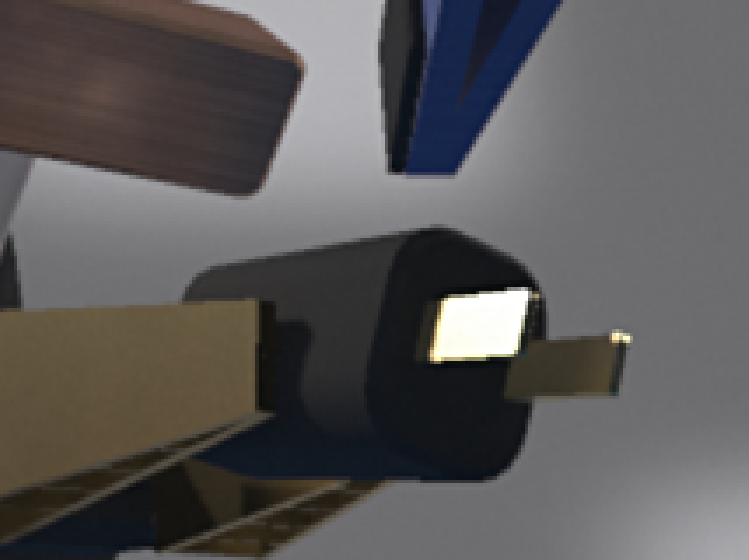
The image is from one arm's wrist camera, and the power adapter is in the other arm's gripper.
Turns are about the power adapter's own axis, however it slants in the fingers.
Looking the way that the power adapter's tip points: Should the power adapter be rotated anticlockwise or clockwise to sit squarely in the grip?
clockwise

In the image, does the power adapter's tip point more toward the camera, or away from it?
toward
